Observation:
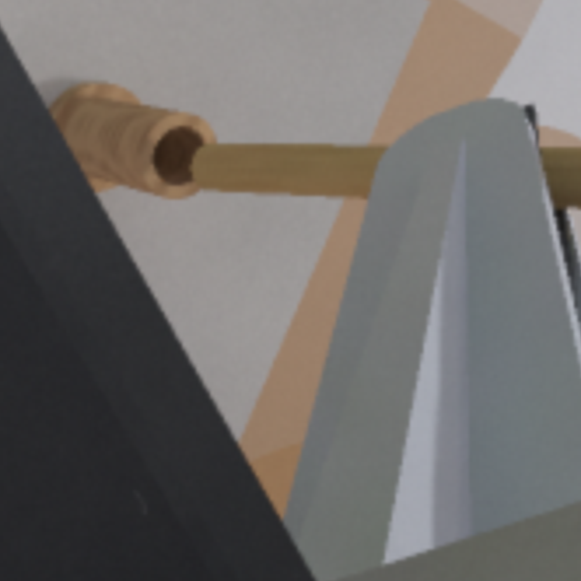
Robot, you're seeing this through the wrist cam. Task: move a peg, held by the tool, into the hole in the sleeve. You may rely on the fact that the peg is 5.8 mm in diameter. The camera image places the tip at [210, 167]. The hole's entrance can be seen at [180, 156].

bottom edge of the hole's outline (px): [172, 185]
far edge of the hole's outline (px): [205, 162]
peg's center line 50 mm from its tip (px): [520, 176]
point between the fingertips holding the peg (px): [475, 161]
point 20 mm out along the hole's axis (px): [266, 176]
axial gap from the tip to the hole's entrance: 5.4 mm
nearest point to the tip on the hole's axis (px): [202, 161]

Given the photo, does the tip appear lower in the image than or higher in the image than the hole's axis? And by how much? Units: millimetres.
lower, 0.4 mm

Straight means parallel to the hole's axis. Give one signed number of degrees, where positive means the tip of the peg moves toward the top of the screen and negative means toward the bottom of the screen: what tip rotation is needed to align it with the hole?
7

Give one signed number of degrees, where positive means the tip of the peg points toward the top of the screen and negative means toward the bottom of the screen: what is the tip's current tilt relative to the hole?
-7

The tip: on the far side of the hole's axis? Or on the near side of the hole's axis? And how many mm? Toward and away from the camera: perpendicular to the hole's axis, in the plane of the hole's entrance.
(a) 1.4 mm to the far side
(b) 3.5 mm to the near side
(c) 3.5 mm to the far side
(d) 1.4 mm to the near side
a

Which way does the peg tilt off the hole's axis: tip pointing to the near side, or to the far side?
near side
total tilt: 9°
